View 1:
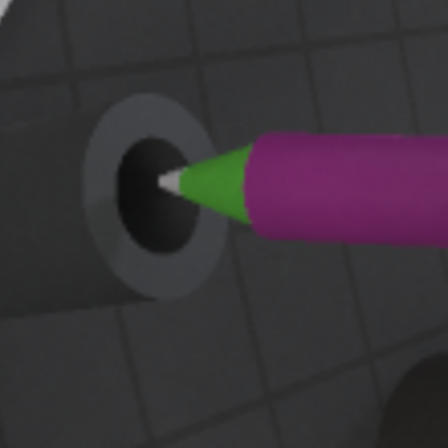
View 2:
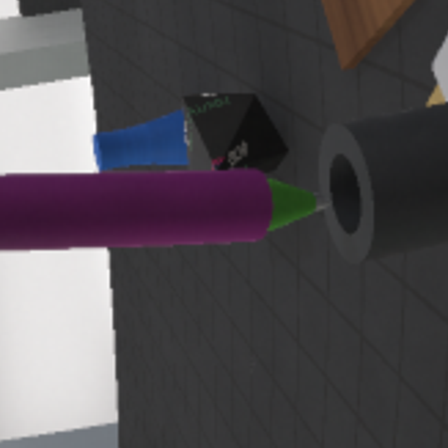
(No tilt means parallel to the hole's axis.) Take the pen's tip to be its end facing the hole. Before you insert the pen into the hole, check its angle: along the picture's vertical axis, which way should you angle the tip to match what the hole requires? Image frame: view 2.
Up
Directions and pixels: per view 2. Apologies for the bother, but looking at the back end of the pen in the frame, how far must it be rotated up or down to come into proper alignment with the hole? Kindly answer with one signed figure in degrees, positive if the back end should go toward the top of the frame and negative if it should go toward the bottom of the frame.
-6.8°
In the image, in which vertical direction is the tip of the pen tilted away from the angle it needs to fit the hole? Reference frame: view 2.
Down
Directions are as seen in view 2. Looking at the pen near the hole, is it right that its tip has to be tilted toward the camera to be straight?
Yes
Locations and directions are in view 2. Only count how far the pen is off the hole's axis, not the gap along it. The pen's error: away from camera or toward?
Away from the camera.
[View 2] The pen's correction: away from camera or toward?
Toward the camera.
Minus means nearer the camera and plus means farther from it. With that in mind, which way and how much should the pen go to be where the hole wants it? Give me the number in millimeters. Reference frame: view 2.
-1 mm
